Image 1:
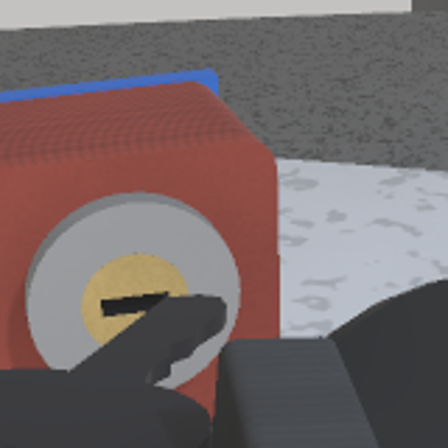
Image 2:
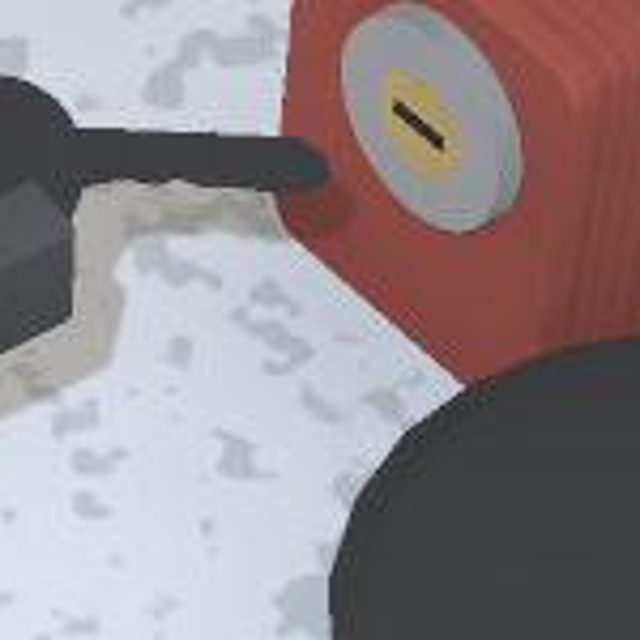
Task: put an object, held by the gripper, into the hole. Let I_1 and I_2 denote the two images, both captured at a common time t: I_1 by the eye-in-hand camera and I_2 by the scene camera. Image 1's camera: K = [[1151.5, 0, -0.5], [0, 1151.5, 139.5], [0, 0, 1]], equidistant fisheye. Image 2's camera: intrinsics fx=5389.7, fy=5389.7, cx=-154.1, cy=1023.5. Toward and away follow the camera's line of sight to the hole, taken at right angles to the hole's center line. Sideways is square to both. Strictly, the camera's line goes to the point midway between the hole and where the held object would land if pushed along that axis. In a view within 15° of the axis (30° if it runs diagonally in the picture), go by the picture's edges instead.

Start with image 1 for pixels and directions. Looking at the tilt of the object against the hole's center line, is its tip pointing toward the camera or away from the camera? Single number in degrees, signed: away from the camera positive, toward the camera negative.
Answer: 22.0

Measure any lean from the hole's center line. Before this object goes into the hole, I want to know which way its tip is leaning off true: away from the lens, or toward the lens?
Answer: Away from the lens

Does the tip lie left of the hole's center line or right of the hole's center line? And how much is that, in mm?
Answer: right, 8.4 mm

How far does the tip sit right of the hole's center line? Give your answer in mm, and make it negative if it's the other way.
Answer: 8.4

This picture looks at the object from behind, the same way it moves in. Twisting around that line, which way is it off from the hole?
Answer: Clockwise.

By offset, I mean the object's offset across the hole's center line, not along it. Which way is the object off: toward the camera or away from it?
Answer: Toward the camera, 6.4 mm.

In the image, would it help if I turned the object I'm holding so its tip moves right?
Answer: No

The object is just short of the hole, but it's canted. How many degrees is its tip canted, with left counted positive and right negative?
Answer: -24.1°

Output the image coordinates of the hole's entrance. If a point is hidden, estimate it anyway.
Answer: [135, 304]

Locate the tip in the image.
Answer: [209, 304]

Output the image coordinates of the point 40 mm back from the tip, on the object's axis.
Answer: [71, 424]

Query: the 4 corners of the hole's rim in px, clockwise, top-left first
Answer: [100, 300], [168, 291], [169, 308], [102, 317]

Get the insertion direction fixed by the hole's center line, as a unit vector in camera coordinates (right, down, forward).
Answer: [-0.07, -0.29, 0.96]

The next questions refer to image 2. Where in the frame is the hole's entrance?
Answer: [418, 125]

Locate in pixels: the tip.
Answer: [326, 170]

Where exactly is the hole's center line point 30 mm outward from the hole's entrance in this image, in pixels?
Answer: [236, 228]

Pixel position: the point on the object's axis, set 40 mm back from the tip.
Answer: [9, 156]

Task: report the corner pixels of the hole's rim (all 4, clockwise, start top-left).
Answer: [394, 96], [444, 138], [442, 153], [393, 111]

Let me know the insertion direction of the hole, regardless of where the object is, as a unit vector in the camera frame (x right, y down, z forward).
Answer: [0.79, -0.49, 0.37]

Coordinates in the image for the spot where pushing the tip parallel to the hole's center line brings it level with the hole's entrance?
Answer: [454, 97]

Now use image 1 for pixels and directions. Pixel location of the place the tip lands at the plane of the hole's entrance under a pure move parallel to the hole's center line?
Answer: [172, 239]

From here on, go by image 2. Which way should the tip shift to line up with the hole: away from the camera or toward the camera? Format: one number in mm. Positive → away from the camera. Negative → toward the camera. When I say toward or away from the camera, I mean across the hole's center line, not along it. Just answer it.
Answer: 10.5
